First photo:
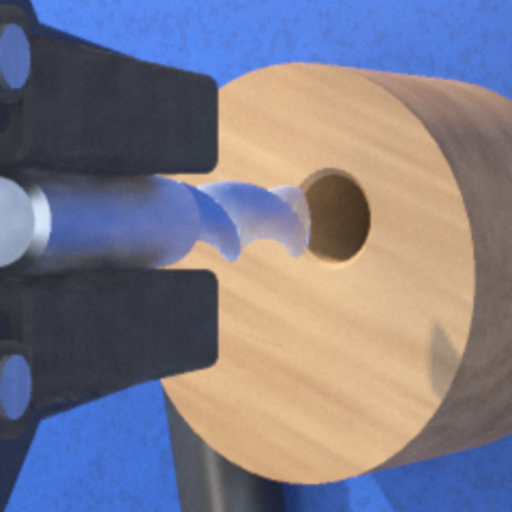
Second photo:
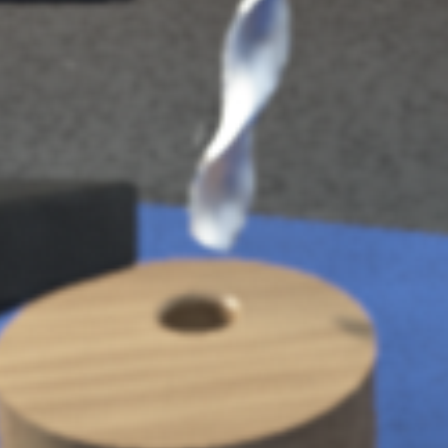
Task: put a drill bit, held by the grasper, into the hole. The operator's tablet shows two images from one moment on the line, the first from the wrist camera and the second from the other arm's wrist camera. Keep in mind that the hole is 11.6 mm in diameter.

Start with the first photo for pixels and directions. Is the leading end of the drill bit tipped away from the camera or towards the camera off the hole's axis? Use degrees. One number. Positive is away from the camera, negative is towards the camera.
17.8

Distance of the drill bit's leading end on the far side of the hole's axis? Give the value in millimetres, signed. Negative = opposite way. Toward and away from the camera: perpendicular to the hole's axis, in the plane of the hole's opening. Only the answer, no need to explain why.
-2.6

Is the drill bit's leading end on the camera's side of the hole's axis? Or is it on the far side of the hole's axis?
camera's side
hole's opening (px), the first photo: (330, 219)
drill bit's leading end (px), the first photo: (294, 221)
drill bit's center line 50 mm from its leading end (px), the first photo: (126, 221)
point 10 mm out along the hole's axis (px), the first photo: (284, 219)
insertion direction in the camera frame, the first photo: [0.51, -0.01, 0.86]
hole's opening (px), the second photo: (197, 312)
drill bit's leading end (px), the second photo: (210, 240)
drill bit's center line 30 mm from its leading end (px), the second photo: (257, 45)
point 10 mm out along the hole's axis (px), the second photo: (194, 252)
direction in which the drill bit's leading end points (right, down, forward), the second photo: [-0.24, 0.96, 0.16]
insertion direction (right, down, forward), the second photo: [0.01, 0.94, 0.35]
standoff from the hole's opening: 11.4 mm
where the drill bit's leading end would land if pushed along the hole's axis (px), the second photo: (213, 308)
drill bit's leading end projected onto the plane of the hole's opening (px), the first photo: (347, 220)

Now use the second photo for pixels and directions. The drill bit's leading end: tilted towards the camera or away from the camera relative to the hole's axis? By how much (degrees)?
towards, 8.9°

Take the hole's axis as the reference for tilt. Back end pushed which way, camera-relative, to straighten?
Toward the camera.
